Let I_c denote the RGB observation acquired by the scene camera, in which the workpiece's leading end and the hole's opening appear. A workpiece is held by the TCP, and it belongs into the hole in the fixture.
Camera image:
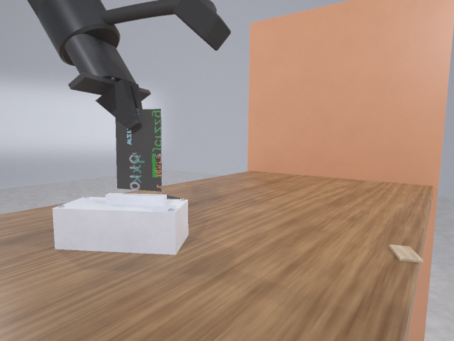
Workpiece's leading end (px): (139, 190)
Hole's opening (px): (136, 194)
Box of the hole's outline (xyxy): [110, 193, 162, 195]
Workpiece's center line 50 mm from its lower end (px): (138, 143)
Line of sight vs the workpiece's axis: 80°
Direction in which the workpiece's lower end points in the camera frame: [-0.01, 0.99, 0.12]
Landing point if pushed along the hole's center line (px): (139, 193)

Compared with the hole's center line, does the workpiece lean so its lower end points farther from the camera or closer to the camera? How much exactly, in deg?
0°

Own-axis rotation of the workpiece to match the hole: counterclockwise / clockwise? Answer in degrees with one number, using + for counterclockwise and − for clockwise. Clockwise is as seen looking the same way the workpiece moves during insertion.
+11

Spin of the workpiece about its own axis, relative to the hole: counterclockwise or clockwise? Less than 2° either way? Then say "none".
Clockwise

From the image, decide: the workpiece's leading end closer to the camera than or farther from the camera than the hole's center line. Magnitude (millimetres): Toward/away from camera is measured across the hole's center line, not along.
Unclear from this view: somewhere between 7 mm closer and 17 mm farther. A closer look or another angle would help.

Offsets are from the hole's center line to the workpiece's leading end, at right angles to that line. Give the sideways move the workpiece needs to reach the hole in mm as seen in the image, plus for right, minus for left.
-3 mm
